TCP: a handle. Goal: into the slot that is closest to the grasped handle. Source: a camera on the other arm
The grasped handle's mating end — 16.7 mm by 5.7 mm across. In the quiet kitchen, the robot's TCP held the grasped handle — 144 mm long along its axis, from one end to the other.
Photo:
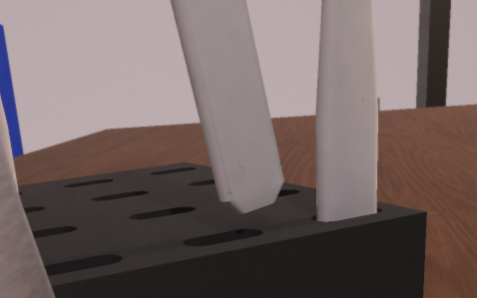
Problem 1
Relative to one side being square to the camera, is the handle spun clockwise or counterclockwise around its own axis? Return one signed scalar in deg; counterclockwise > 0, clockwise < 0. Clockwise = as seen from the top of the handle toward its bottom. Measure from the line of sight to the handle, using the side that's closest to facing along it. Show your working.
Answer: Across its bottom, its midline runs from (237, 214) to (273, 201)
Square to the camera, that would run from (235, 212) to (277, 202)
So it's rolled about 27° counterclockwise
Final answer: 27
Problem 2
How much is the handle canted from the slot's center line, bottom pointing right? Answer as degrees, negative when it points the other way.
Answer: 10
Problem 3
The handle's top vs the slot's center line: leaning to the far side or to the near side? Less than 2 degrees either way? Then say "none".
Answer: none
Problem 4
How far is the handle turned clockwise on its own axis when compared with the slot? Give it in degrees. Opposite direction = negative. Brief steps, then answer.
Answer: Across its bottom, its midline runs from (237, 214) to (273, 201)
Matched to the slot, that would run from (237, 214) to (273, 201)
So it's rolled about 0°
Final answer: 0
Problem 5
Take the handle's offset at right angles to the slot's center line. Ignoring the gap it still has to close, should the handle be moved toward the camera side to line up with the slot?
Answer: Yes
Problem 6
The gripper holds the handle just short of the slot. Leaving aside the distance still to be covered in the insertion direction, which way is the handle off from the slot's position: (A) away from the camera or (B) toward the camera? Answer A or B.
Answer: A
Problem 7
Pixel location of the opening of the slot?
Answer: (223, 237)
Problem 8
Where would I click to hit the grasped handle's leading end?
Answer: (255, 207)
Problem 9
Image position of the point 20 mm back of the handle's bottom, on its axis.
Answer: (236, 121)
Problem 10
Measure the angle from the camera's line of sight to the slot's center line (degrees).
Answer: 76 degrees
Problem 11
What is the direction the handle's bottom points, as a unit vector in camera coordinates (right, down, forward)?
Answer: [0.25, 0.92, 0.31]
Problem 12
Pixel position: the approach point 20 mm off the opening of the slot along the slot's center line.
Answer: (217, 149)
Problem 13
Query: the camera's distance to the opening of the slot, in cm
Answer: 15.3 cm
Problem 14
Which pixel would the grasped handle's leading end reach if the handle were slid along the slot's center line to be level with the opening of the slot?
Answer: (256, 230)
